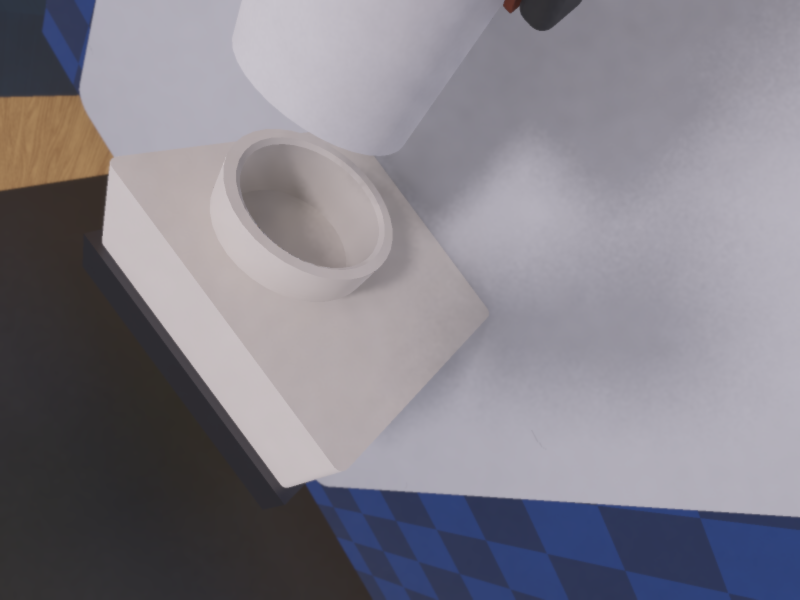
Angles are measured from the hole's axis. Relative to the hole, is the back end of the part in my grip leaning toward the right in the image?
No
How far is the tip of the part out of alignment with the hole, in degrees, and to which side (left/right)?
4 degrees, right
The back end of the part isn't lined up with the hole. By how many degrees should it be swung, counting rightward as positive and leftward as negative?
+4°
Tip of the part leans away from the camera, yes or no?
No
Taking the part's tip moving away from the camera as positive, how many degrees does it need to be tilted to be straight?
3°
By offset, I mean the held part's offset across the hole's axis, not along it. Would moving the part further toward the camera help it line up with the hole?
Yes
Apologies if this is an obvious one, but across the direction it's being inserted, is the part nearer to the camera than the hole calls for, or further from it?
further
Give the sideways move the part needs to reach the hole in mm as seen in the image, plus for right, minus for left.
+12 mm
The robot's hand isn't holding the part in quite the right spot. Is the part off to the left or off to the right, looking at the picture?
It's off to the left.
